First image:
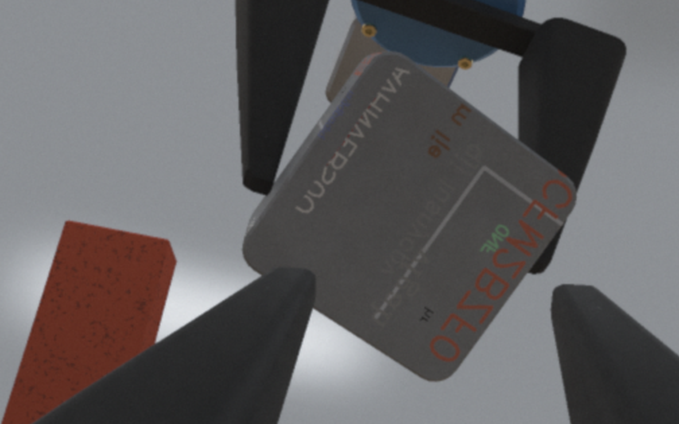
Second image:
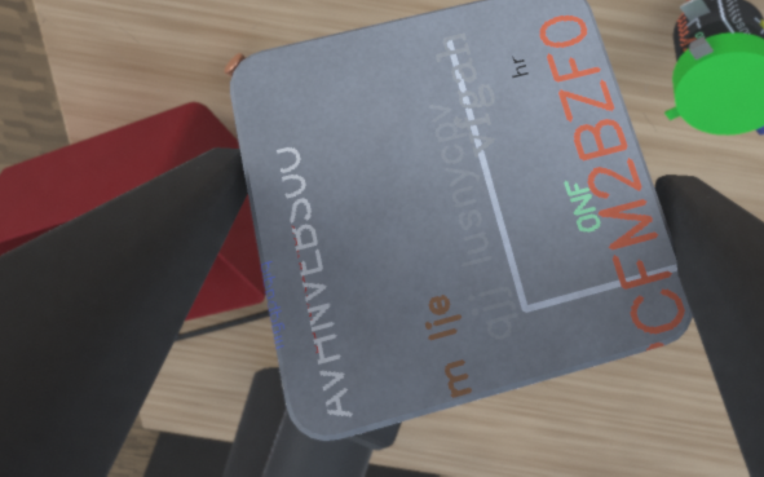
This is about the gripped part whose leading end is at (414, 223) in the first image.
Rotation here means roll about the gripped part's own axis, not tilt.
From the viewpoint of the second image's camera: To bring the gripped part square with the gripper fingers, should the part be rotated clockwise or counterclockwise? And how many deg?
18° clockwise
